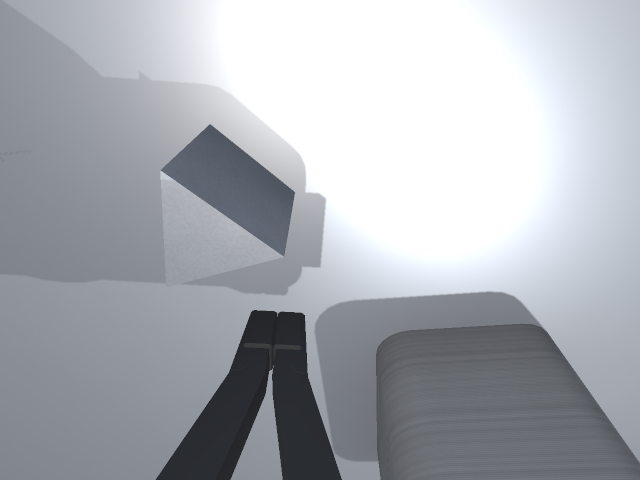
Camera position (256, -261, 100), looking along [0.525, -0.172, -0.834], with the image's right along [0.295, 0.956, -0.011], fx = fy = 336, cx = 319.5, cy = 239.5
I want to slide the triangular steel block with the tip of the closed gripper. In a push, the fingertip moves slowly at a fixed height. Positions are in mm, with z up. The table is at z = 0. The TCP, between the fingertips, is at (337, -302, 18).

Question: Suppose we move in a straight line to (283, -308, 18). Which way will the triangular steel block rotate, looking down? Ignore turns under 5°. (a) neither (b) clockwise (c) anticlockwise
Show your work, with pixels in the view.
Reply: The push goes from (278, 323) to (185, 193).
In the view, it goes mostly up.
The center of mass is at (224, 206).
The push's line passes left of the center of mass.
Pushing up, left of the center of mass, turns it clockwise.
Answer: b
